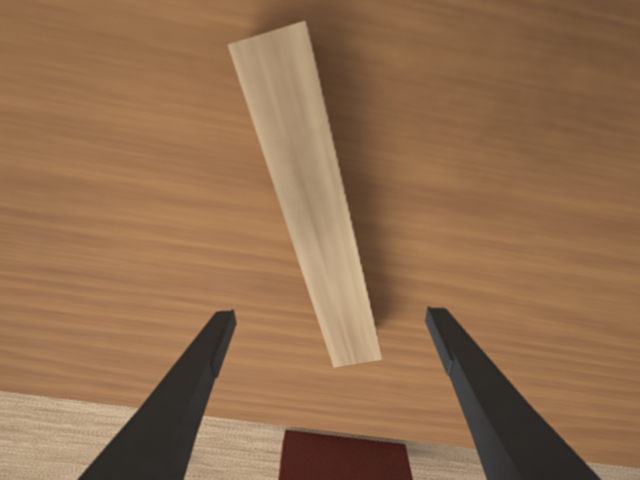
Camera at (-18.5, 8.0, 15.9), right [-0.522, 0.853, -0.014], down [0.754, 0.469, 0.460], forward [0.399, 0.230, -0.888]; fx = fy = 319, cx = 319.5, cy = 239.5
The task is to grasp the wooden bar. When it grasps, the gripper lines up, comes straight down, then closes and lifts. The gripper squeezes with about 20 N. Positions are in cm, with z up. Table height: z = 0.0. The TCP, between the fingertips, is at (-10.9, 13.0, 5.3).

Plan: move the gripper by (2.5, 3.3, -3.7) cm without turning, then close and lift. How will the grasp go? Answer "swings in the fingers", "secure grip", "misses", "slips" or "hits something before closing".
secure grip

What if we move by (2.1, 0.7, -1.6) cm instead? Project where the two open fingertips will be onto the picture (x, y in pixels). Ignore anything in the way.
(239, 328) and (400, 326)

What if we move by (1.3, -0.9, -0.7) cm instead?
(210, 316) and (387, 314)

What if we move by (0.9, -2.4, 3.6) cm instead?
(127, 378) and (378, 376)

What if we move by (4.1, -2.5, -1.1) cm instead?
(160, 334) and (325, 332)

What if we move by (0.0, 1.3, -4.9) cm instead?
(276, 267) and (418, 265)

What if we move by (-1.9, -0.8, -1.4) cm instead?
(245, 258) and (432, 254)

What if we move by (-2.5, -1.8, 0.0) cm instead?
(220, 255) and (431, 251)

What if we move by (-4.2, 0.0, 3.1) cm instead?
(269, 293) and (551, 288)
